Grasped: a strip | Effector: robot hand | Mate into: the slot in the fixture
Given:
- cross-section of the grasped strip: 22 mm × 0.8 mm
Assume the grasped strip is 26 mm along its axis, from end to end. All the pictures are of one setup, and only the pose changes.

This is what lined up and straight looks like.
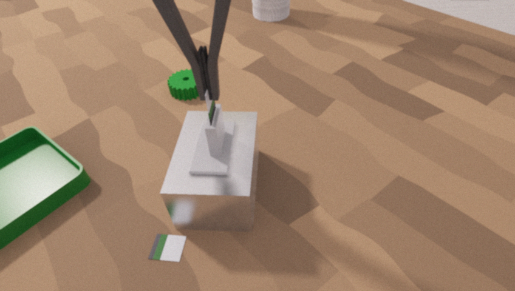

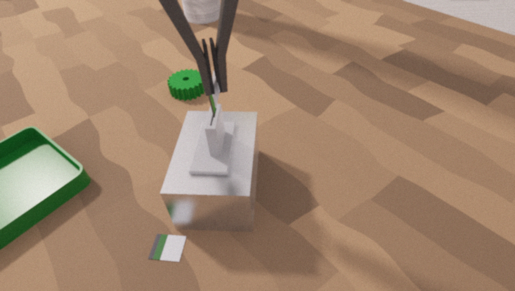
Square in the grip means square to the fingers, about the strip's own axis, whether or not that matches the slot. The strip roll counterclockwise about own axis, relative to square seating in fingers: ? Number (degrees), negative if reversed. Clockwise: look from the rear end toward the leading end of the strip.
-1

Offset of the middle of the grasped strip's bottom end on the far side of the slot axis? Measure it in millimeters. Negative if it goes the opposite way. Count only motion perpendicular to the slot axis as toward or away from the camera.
0
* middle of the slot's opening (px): (213, 115)
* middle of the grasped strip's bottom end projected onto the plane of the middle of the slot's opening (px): (213, 115)
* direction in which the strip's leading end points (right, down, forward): [-0.24, 0.66, 0.71]
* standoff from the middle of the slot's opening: 8 mm

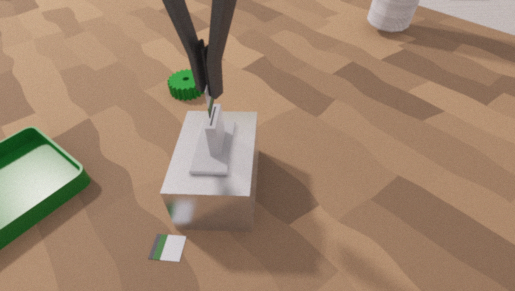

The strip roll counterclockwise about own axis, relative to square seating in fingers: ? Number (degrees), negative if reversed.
31

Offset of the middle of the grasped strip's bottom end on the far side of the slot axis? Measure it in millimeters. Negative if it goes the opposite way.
-3
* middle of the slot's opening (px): (213, 115)
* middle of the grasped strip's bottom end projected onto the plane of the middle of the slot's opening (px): (213, 117)
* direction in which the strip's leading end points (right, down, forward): [0.00, 0.62, 0.79]
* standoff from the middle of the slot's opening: 10 mm

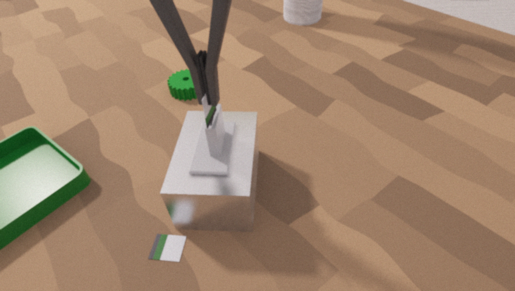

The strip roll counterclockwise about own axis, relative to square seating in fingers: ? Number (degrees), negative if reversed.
0

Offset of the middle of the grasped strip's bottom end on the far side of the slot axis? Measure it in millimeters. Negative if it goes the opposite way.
-6
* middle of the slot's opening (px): (213, 115)
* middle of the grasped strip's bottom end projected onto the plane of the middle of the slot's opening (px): (212, 120)
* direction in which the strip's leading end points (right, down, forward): [0.03, 0.71, 0.70]
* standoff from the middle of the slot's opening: 2 mm

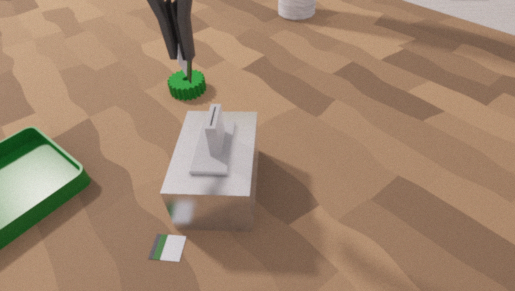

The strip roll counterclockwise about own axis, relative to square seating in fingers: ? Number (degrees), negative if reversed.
16

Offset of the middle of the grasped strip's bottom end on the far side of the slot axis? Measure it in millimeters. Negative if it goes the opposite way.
21
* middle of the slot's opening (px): (213, 115)
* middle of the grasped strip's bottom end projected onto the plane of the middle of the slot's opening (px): (197, 101)
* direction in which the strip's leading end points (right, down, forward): [0.14, 0.41, 0.90]
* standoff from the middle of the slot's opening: 29 mm

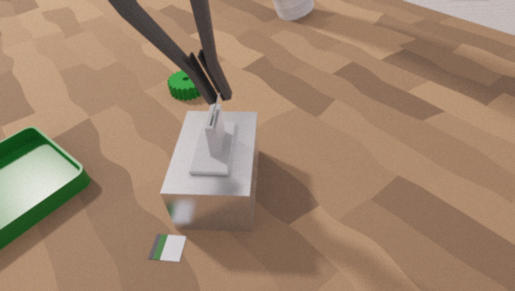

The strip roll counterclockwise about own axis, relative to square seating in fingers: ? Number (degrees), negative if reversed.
1

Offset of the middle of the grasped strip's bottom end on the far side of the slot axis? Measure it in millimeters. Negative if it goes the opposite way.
-2
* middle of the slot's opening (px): (213, 115)
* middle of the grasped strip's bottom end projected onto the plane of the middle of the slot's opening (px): (213, 117)
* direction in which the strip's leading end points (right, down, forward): [-0.31, 0.68, 0.67]
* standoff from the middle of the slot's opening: 2 mm

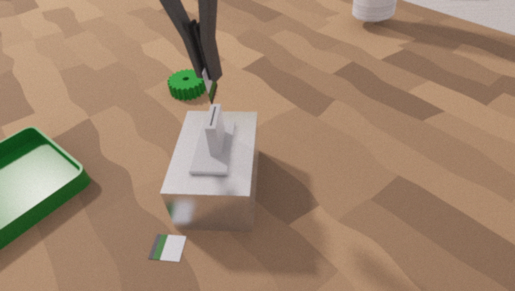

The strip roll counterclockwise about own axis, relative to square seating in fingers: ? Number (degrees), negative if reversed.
23

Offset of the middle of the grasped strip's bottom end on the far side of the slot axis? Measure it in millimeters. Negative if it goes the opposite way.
-1
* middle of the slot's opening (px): (213, 115)
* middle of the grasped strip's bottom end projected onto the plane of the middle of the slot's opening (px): (218, 115)
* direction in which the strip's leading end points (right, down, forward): [0.13, 0.69, 0.71]
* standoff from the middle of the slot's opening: 20 mm

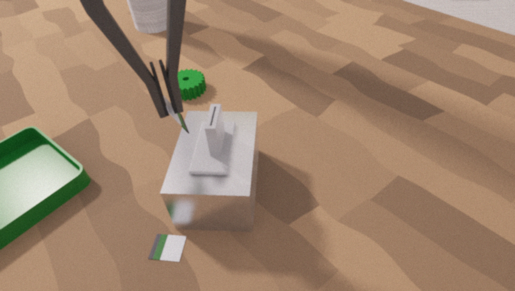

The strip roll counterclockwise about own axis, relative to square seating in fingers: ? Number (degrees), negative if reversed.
0

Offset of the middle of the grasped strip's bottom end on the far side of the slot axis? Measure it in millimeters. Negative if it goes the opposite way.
-4
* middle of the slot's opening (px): (213, 115)
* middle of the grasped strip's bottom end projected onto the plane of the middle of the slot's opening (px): (185, 124)
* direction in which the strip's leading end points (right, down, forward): [0.35, 0.53, 0.77]
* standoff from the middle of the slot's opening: 1 mm
